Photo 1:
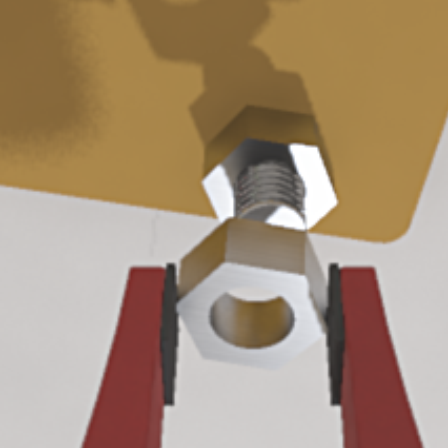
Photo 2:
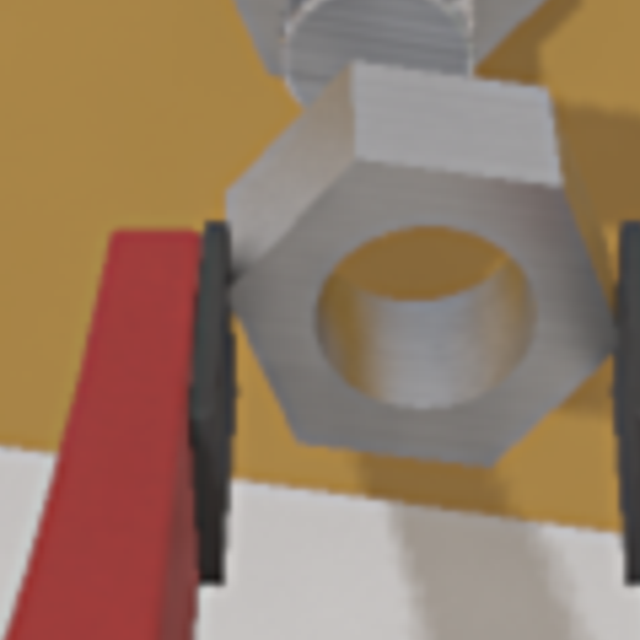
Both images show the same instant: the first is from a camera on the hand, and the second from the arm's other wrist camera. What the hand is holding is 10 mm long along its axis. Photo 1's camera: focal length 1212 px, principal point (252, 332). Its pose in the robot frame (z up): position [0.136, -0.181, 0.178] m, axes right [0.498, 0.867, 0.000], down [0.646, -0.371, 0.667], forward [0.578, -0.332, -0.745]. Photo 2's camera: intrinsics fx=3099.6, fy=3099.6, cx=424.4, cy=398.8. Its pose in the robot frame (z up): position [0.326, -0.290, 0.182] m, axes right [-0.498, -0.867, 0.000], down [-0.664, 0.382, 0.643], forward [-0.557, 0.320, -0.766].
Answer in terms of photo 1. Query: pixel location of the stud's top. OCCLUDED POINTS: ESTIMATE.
(270, 233)
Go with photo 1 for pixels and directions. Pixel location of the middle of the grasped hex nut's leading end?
(254, 270)
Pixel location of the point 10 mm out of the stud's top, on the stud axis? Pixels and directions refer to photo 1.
(271, 274)
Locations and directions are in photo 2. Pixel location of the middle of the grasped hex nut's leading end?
(418, 214)
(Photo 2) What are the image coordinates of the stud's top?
(377, 62)
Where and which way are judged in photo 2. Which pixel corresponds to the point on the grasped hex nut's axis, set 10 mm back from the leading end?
(425, 316)
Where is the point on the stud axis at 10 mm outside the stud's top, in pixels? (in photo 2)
(375, 160)
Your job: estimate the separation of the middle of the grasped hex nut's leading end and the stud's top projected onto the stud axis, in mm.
12.1 mm
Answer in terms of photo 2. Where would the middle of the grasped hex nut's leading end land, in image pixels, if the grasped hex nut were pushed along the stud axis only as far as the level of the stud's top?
(418, 94)
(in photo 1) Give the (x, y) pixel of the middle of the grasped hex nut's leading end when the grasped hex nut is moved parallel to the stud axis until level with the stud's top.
(254, 221)
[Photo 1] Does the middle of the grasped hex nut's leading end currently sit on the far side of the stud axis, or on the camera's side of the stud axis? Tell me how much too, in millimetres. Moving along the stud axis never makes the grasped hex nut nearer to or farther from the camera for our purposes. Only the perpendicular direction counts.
Camera's side, 2.4 mm
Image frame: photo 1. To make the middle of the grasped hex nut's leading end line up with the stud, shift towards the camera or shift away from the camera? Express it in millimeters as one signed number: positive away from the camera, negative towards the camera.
+2.4
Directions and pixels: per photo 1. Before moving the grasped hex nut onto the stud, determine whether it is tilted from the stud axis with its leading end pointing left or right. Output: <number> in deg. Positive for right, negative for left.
+3
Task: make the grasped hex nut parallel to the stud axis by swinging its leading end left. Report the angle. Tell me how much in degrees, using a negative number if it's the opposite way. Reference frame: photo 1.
+3
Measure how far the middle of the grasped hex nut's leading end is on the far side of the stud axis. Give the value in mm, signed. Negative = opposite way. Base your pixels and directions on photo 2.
+2.3
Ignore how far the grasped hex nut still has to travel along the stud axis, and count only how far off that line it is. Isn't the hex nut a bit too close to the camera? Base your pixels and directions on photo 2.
No
